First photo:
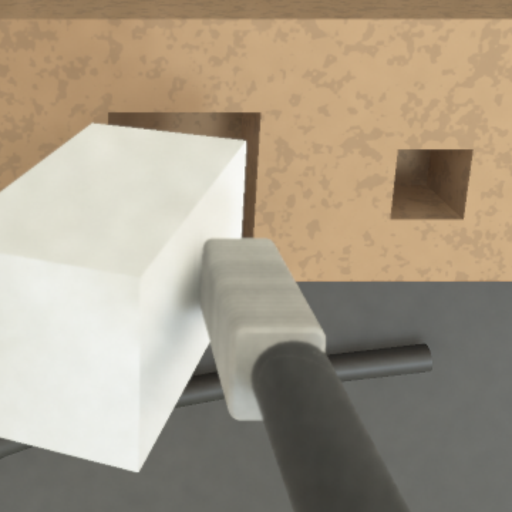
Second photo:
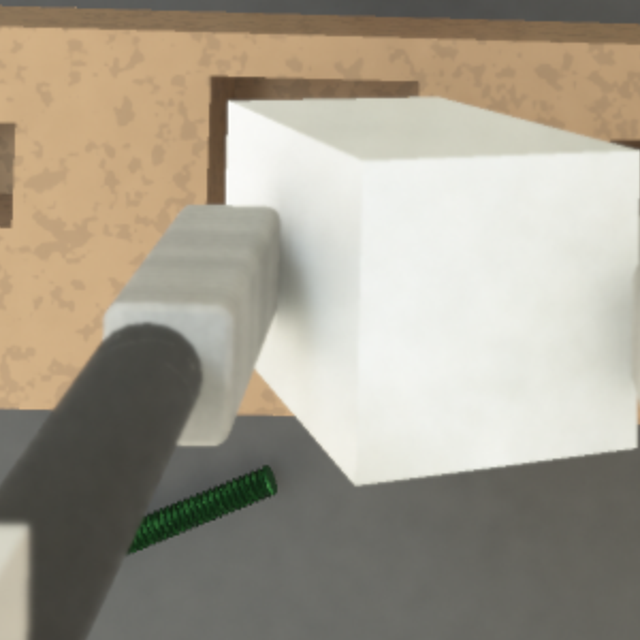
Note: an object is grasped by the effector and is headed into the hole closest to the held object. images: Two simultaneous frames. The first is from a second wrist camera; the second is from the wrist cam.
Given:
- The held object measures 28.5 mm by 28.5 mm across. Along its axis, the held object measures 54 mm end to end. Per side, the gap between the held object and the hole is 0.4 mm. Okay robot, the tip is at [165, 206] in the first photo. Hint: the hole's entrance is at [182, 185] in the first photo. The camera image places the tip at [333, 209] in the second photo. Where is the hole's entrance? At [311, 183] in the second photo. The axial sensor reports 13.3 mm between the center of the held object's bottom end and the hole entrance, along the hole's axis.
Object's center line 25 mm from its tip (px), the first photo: [116, 263]
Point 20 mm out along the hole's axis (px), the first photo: [192, 221]
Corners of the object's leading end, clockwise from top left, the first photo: [92, 123], [246, 140], [238, 288], [93, 263]
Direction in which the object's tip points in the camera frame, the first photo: [0.38, -0.34, 0.86]
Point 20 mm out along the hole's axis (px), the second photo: [294, 216]
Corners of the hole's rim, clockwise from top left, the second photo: [210, 75], [419, 81], [413, 291], [203, 285]
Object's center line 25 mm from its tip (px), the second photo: [398, 247]
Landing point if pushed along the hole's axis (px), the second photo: [342, 187]
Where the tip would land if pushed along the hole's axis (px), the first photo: [160, 182]
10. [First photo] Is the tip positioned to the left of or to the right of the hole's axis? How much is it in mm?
4.0 mm left
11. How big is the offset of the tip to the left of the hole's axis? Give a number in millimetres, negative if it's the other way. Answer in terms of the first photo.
+4.0
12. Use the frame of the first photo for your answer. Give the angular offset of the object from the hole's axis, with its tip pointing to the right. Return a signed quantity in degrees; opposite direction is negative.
+22
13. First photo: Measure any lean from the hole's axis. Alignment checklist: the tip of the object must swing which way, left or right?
left
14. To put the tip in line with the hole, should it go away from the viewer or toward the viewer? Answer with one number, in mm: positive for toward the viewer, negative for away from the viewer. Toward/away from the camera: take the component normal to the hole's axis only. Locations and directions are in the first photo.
-1.6
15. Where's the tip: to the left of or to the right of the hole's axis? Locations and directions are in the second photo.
Right
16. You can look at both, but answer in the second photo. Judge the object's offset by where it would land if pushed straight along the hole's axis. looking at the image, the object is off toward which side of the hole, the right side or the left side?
the right side
